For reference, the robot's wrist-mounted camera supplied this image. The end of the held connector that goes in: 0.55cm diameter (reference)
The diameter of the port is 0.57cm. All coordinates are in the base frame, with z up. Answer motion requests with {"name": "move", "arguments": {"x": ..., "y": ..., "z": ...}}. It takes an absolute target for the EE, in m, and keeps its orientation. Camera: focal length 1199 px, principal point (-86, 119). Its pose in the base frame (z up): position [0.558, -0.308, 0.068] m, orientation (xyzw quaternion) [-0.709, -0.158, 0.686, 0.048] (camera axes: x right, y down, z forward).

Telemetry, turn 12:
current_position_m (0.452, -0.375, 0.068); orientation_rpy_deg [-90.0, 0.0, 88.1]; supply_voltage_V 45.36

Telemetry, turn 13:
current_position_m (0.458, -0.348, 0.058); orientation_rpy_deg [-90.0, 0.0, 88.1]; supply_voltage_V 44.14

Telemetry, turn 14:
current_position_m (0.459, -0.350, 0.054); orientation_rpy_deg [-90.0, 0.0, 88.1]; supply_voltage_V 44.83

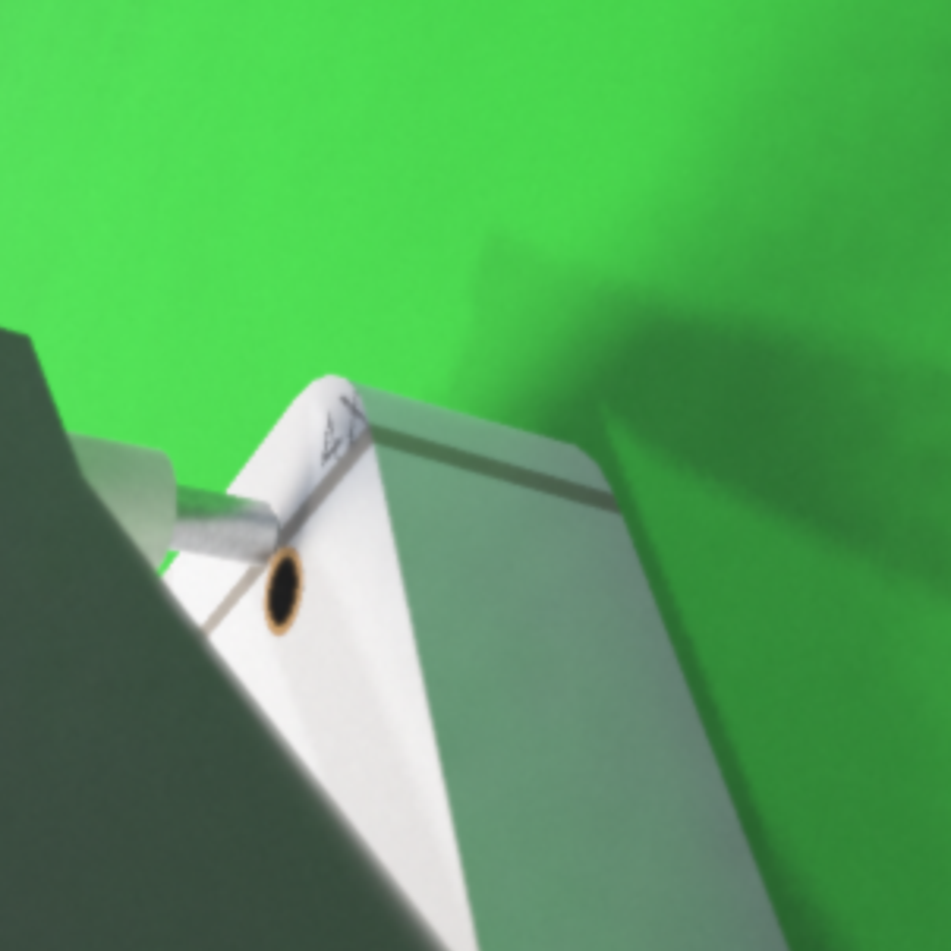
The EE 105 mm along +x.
{"name": "move", "arguments": {"x": 0.564, "y": -0.350, "z": 0.054}}
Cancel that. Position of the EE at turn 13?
(0.458, -0.348, 0.058)
